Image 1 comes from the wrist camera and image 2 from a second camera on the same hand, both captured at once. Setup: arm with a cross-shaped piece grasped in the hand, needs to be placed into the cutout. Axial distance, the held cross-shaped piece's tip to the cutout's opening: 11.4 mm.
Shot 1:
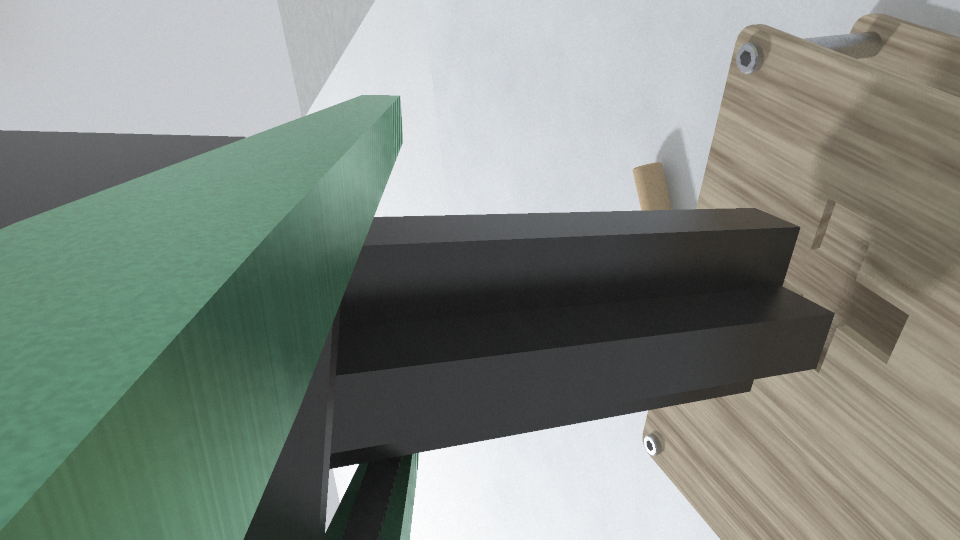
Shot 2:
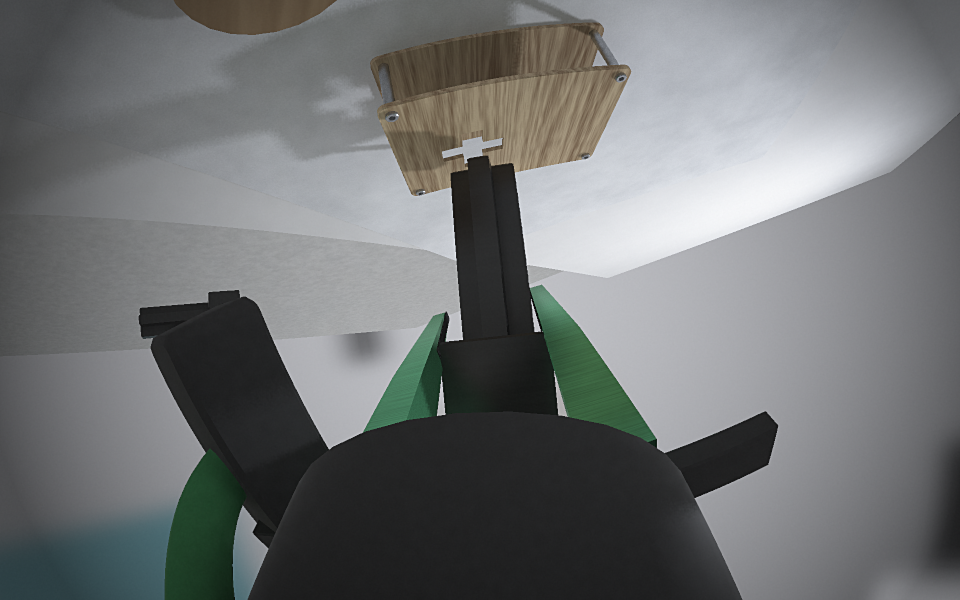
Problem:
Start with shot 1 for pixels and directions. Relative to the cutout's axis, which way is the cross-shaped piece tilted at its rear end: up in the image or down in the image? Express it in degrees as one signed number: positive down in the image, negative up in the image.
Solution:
-7
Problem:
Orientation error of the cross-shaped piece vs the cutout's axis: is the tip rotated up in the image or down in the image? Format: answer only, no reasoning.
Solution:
down
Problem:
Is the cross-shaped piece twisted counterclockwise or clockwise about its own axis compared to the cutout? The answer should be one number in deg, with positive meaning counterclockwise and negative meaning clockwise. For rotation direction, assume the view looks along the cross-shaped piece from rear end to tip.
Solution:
9
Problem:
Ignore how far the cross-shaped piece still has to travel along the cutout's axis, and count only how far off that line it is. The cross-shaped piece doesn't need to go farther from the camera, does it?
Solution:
No, it doesn't.
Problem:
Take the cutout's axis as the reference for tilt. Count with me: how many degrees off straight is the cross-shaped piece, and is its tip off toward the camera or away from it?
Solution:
7 degrees, away from the camera.
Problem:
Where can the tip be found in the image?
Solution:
[757, 300]
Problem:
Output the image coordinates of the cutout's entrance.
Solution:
[823, 288]
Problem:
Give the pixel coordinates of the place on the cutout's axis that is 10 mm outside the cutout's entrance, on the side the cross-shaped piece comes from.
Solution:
[780, 300]
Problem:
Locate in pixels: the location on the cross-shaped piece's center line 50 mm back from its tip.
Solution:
[512, 326]
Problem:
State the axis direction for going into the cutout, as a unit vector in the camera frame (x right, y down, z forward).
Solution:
[0.91, -0.19, 0.38]
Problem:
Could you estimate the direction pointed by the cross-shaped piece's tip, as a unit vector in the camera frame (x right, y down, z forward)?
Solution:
[0.88, -0.06, 0.46]
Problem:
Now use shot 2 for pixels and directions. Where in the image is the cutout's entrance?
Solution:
[473, 149]
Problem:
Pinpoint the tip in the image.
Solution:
[482, 170]
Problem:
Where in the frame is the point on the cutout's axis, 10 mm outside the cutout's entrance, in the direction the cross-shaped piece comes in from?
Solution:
[478, 165]
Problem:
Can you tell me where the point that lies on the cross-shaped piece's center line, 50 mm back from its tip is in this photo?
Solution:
[492, 266]
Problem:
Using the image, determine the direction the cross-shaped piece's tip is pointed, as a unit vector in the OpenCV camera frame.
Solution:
[-0.10, -0.98, 0.17]
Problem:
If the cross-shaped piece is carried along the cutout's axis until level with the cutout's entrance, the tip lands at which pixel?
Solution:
[477, 152]
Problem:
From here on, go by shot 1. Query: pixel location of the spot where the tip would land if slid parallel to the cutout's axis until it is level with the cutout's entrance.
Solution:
[805, 287]
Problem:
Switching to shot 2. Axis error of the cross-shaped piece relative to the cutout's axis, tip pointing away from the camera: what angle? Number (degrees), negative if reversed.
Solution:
1
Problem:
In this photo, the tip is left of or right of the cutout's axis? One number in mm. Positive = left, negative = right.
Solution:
-1.5
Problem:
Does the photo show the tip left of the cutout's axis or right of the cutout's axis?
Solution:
right
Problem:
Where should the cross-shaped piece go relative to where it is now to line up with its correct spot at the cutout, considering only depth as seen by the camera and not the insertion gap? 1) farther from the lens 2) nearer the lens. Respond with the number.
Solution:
2
